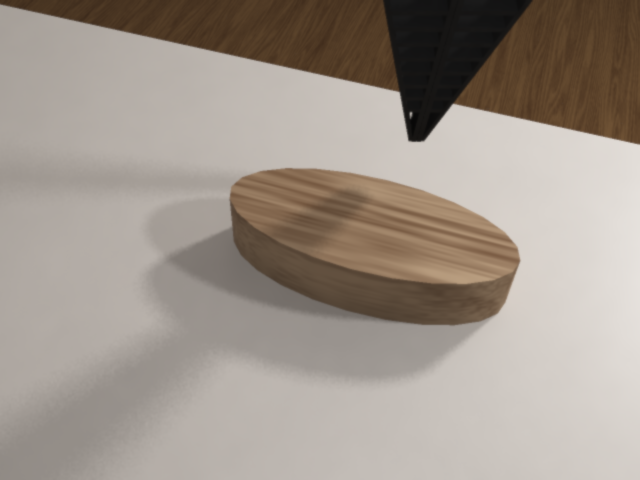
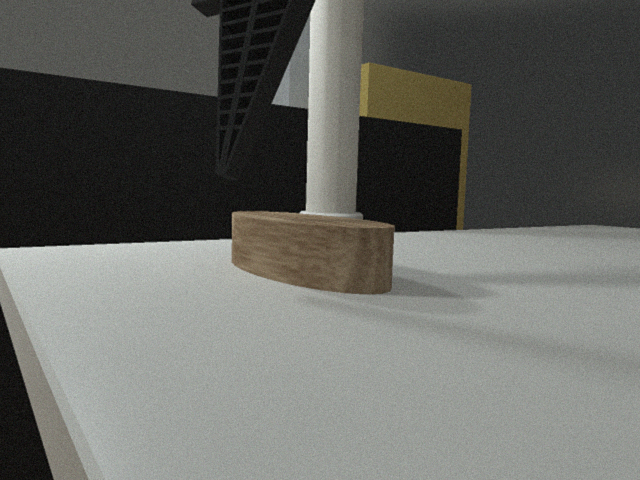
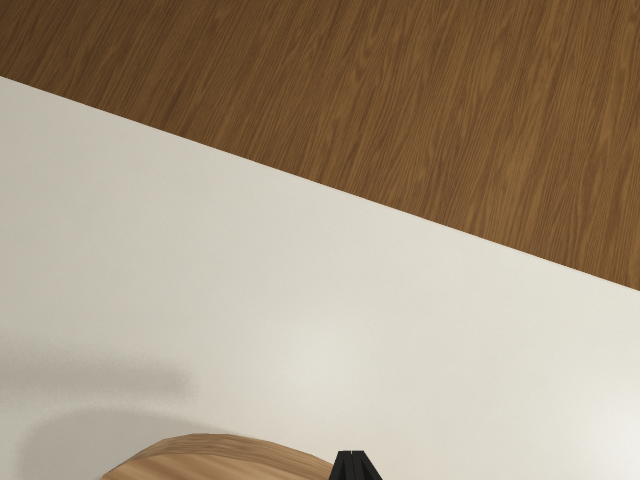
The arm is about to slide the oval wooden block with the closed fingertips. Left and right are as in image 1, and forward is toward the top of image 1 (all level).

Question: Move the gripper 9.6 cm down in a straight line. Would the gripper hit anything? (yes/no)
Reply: yes
